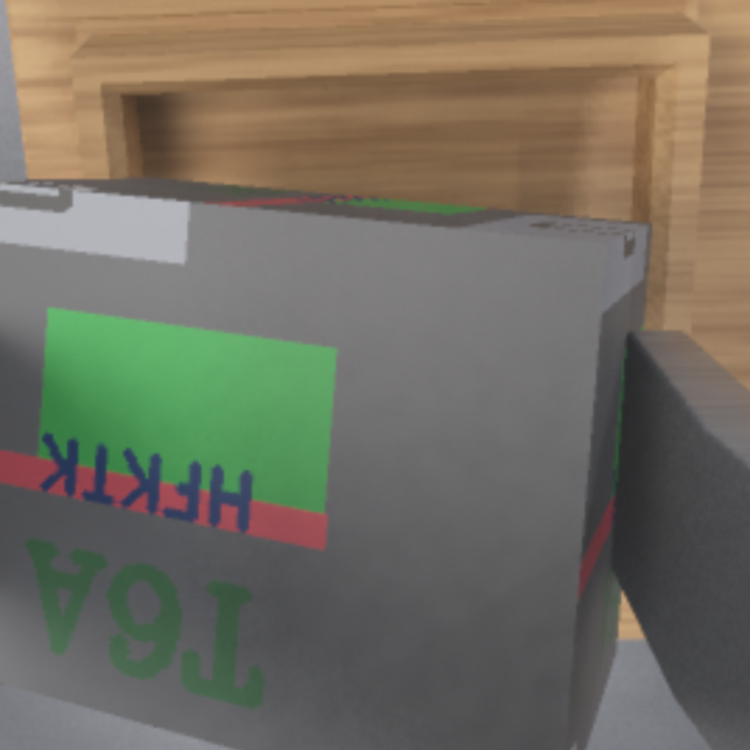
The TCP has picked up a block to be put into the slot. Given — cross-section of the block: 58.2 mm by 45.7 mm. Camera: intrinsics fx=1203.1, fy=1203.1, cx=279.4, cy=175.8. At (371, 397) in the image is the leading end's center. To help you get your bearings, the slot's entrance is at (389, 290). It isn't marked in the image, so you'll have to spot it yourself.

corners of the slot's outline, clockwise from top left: (117, 98), (660, 80), (640, 466), (153, 472)
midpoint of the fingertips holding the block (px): (296, 448)
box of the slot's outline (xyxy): [117, 80, 660, 472]
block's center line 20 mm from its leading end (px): (309, 432)
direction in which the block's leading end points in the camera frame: [0.38, 0.00, 0.93]
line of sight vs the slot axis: 24°
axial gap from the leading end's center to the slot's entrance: 19.1 mm
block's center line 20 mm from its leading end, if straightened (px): (374, 498)
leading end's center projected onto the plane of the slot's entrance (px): (369, 324)
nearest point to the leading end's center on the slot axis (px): (394, 359)

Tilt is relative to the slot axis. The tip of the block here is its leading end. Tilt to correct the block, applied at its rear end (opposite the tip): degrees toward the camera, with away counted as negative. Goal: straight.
-20°

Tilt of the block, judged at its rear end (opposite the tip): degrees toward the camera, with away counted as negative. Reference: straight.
20°

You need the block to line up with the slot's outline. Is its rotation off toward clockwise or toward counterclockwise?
It's off toward clockwise.

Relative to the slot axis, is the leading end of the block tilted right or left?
right

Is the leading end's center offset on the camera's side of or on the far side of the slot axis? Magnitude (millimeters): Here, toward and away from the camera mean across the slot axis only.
far side, 4.8 mm

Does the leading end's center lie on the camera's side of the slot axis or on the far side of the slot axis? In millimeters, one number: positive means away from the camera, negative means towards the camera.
4.8

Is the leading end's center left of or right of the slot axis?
left

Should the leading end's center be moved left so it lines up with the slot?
no
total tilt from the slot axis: 26°
